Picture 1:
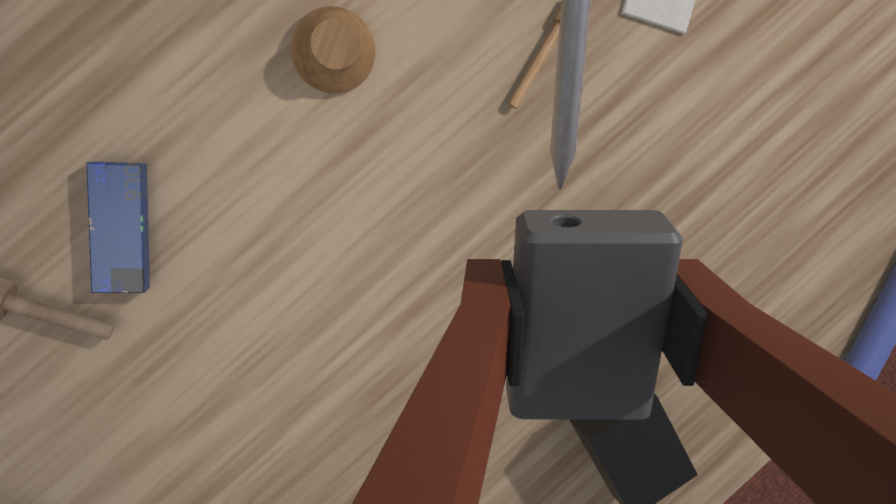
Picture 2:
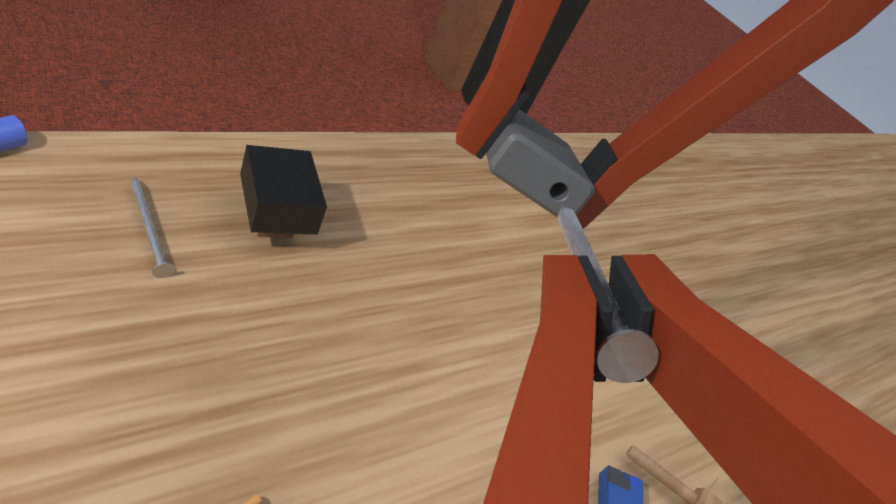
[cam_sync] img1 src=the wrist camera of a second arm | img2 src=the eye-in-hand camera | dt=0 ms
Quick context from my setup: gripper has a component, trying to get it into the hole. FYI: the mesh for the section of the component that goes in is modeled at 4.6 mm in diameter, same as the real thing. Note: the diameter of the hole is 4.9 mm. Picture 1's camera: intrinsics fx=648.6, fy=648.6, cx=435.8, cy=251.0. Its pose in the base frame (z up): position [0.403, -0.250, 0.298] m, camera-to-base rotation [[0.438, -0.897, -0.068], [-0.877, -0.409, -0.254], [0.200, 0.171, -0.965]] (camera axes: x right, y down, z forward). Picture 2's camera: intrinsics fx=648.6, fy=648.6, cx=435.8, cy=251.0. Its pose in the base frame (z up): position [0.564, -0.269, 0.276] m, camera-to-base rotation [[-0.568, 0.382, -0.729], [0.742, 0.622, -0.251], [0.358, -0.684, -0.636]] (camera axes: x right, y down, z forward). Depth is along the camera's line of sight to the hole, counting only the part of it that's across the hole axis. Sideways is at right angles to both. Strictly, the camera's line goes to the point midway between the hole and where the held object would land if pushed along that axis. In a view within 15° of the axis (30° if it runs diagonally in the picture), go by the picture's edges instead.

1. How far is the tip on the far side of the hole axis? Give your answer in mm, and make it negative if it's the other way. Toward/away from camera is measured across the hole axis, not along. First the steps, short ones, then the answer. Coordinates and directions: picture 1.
Picture 1: tip at [559, 188], hole at [565, 220]
Picture 2: tip at [562, 206], hole at [559, 192]
Let g be the gap along the axis, d the offset away from picture 1's camera, and s the offset to the right in picture 1
s ≈ -1.6 mm
In picture 1 it looks 5.7 mm out along the axis: 0.92 g + 0.4 d = 5.7
In picture 2 it looks -0.8 mm across the axis (right is positive): -0.96 d - 0.3 s = -0.8
Solving: g = 5.6 mm, d = 1.3 mm
Answer: +1.3
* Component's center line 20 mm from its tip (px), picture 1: [569, 76]
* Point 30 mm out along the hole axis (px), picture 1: [582, 50]
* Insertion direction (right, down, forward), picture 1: [0.00, 0.89, 0.45]
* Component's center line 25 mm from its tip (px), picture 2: [579, 246]
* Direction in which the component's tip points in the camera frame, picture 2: [0.02, -0.43, 0.90]
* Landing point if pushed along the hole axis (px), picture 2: [559, 199]
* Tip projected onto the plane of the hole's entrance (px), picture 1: [557, 217]
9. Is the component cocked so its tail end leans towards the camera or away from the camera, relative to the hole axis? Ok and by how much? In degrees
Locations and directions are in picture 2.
0°
